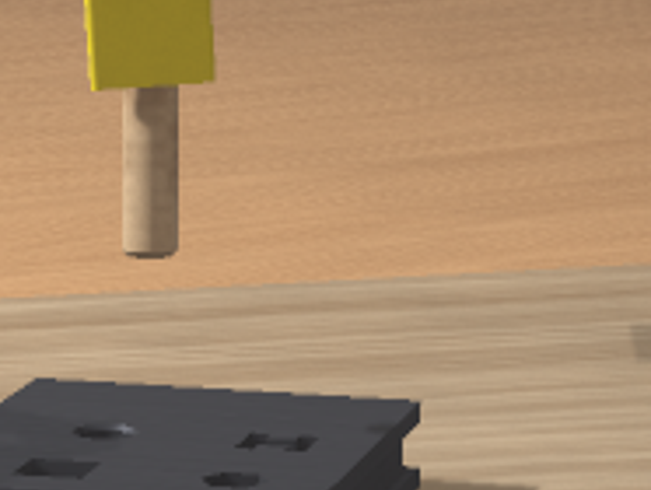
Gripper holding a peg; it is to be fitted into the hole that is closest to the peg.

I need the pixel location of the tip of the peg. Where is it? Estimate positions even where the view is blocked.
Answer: (150, 256)

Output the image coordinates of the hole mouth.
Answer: (105, 431)

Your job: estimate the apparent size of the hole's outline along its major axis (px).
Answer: 57

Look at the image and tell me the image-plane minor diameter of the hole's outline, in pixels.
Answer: 13

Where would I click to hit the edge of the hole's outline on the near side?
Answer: (104, 438)

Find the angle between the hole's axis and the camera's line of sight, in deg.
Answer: 77

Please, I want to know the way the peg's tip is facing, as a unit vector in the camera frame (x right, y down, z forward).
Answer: [0.00, 0.98, 0.20]

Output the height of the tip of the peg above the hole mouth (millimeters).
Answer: 26.5

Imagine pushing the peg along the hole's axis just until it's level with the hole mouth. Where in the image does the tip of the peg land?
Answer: (149, 431)

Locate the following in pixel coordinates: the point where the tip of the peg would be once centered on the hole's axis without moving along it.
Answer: (104, 256)

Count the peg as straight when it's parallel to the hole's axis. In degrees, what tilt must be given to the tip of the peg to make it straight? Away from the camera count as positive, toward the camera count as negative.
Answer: +6°

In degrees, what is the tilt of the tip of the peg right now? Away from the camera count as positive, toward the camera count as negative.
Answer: -6°

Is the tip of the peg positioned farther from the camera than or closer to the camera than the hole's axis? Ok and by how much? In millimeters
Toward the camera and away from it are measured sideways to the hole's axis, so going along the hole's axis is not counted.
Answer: Hard to tell from this view: somewhere between 4.0 mm closer and 6.0 mm farther. A closer look or another angle would help.
